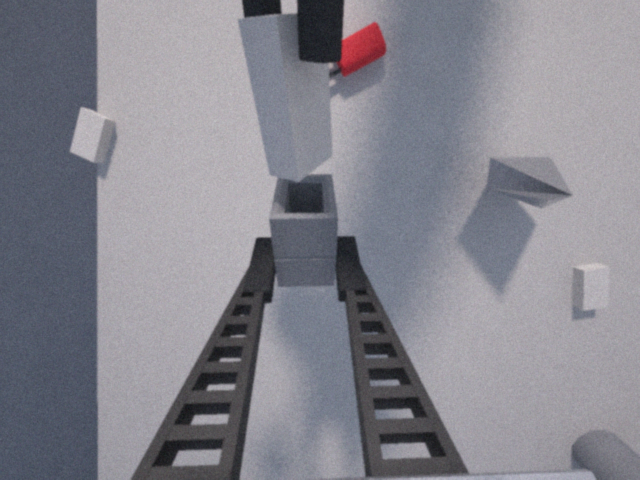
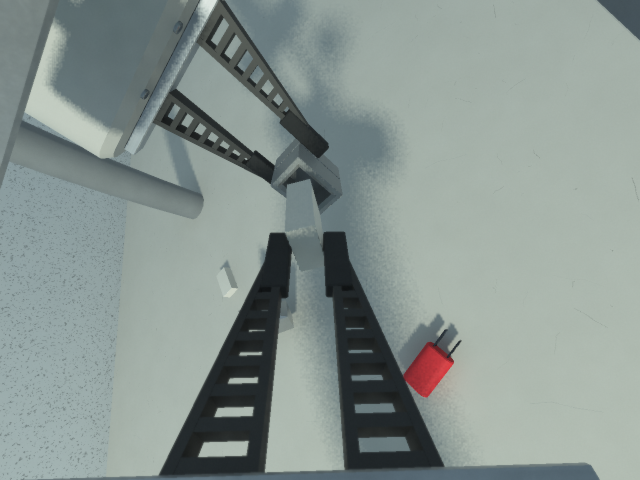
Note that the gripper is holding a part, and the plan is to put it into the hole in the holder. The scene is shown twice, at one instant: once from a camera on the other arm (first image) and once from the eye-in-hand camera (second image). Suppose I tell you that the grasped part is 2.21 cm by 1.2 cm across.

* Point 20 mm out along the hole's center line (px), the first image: (302, 141)
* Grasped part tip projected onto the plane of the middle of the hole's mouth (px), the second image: (304, 188)
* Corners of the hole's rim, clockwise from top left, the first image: (287, 178), (322, 178), (324, 210), (283, 210)
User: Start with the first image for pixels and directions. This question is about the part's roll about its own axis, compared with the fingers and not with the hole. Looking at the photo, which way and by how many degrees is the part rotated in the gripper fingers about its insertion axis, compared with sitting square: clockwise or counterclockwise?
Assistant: counterclockwise, 13°
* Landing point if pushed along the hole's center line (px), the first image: (303, 195)
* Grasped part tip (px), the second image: (304, 200)
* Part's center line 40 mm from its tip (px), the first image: (285, 20)
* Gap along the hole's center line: 12.1 mm
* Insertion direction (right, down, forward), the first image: [-0.01, 0.78, 0.63]
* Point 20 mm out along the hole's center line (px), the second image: (306, 211)
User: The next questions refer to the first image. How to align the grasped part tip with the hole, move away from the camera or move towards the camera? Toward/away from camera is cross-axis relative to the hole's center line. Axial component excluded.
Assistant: Away
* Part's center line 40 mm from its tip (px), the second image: (307, 248)
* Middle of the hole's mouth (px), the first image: (304, 193)
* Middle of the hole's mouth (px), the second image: (307, 191)
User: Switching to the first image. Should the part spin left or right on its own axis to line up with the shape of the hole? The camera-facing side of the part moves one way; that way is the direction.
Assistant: Right
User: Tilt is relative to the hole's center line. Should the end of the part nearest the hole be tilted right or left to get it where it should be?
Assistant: left
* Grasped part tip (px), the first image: (302, 165)
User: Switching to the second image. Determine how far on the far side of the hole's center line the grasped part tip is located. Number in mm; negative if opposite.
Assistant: -1.5
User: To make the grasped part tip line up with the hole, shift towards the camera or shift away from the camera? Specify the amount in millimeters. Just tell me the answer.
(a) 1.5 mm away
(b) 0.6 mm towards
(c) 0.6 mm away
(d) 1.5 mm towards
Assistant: a
